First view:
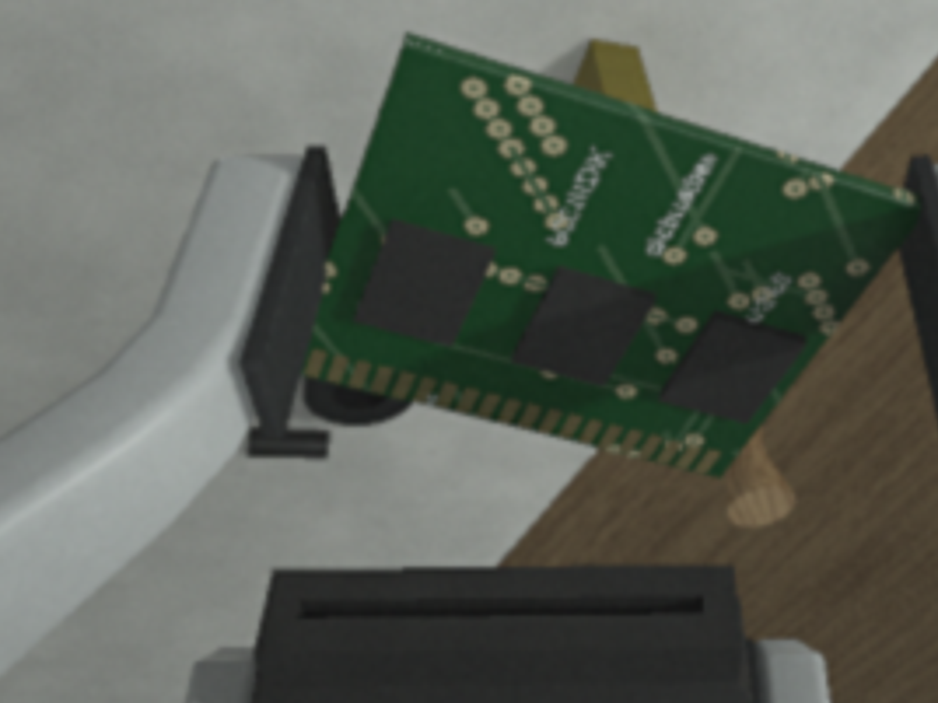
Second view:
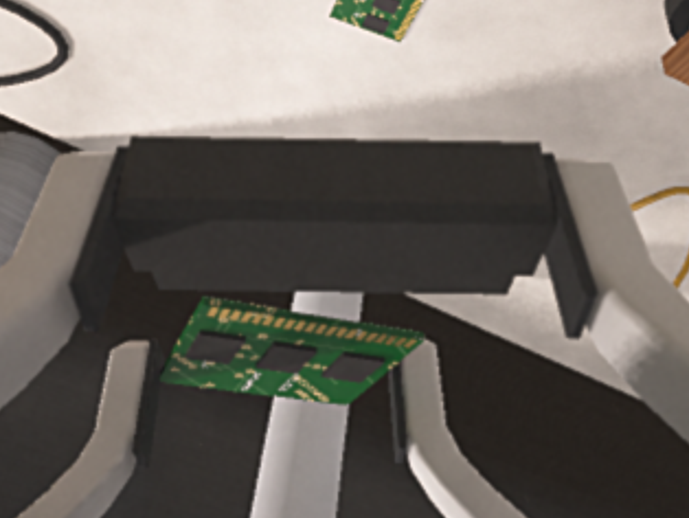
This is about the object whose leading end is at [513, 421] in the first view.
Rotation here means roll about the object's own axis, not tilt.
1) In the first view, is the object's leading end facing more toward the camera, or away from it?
away
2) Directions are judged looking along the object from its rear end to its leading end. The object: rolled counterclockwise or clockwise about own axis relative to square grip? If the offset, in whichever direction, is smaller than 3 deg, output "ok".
ok
